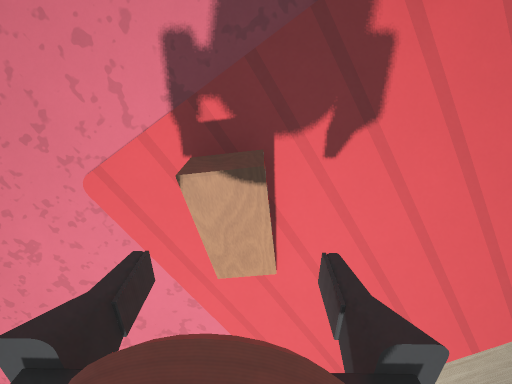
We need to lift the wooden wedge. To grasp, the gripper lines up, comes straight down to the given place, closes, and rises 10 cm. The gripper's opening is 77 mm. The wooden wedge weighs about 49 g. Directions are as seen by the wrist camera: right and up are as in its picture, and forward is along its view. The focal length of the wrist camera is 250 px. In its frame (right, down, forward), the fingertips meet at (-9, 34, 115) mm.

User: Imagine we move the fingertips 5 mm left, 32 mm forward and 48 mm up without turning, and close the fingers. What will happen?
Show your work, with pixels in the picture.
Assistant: Open fingertips: (165, 168) and (296, 170)
Their height above the table: 14 mm
Way in: clear.
The fingers overlap it by 18 mm from their tips.
Width at the pads: 47 mm
Once gripped, the pads press on it head-on.
Weight: about 49 g
Center of mass: (233, 211), 31 mm horizontally from the middle of where it's gripped
The pads can hold that.
Answer: It's held firmly, and lifts cleanly.

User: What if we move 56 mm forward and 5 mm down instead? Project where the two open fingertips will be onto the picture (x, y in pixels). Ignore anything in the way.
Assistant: (186, 248) and (298, 249)

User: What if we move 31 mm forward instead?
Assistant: (174, 249) and (305, 251)
